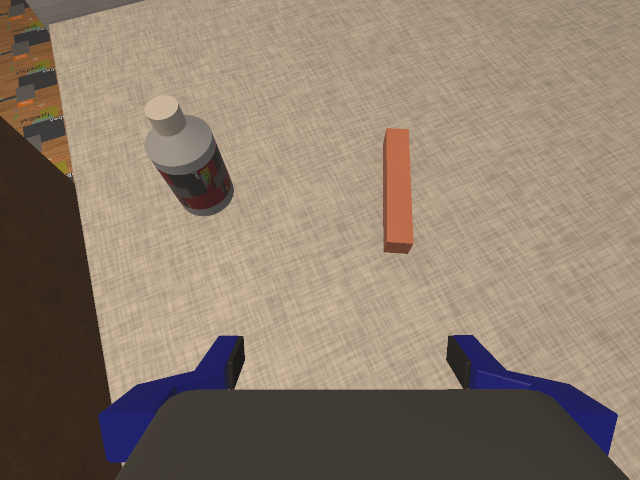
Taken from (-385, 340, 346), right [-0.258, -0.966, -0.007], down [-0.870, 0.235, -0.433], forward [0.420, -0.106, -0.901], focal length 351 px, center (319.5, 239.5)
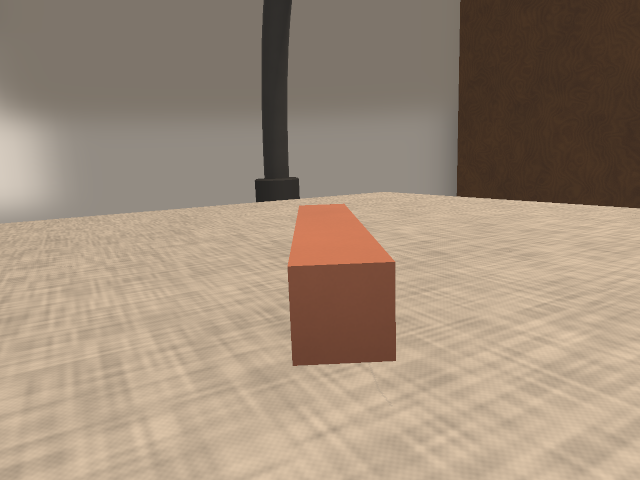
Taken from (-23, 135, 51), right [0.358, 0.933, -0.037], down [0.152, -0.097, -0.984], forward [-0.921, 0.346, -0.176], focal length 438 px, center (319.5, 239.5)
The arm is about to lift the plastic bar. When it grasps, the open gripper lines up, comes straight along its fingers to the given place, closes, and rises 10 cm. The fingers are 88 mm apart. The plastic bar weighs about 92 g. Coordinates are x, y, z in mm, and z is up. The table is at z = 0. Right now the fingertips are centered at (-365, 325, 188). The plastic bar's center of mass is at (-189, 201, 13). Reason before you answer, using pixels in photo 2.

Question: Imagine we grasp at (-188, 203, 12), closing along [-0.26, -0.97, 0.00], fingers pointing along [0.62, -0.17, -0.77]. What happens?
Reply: Open fingertips: (227, 260) and (436, 248)
Their height above the table: 12 mm
Way in: clear.
The fingers overlap it by 23 mm from their tips.
Width at the pads: 27 mm
Once gripped, the pads press on it head-on.
Weight: about 92 g
Center of mass: (328, 252)
The pads can hold that.
Answer: It's held firmly, and lifts cleanly.
